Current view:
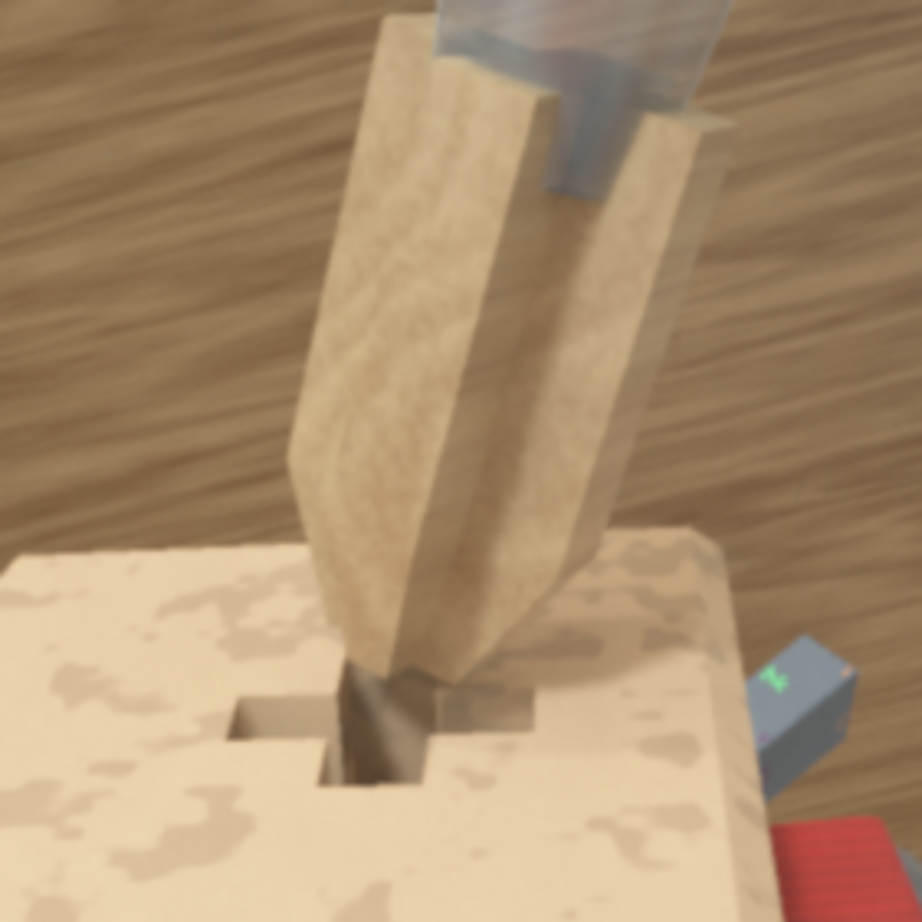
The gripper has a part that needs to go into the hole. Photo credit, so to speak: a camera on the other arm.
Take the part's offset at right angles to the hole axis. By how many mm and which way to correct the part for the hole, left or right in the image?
1 mm left
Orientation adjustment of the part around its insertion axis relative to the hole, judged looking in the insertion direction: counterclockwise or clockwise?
counterclockwise
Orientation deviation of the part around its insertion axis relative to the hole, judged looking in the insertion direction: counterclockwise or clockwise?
clockwise
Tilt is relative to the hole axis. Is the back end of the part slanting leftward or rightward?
It slants rightward.
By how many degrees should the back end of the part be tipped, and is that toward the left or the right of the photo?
18°, toward the left.
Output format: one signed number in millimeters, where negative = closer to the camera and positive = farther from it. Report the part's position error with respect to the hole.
3
